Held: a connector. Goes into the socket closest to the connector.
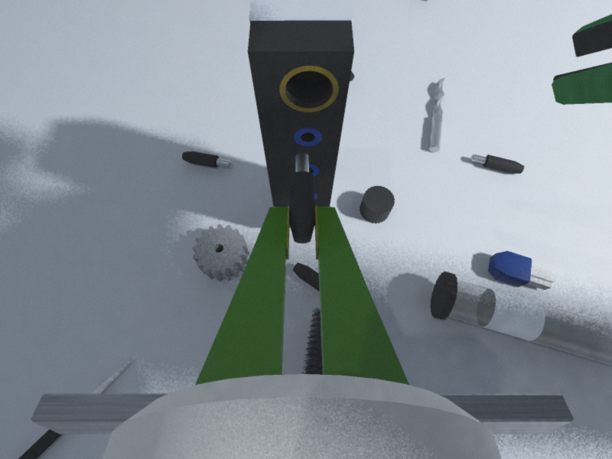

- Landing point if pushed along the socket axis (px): (302, 136)
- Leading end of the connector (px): (302, 155)
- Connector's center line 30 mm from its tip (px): (302, 220)
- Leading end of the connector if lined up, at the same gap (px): (308, 156)
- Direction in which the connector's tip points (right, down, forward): [0.00, -0.91, 0.41]

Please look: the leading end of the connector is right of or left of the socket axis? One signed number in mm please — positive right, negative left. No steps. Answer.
-2

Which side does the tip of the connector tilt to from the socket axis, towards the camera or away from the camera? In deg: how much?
0°
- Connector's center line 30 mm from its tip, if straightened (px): (302, 220)
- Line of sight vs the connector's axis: 54°
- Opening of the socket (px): (307, 137)
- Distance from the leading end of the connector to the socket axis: 3 mm
